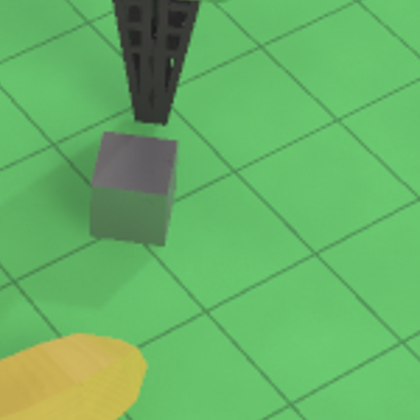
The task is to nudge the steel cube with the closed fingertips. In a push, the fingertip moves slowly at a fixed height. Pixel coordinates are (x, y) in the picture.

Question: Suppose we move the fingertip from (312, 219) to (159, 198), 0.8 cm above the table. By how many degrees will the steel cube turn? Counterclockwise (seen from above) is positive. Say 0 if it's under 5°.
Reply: 0
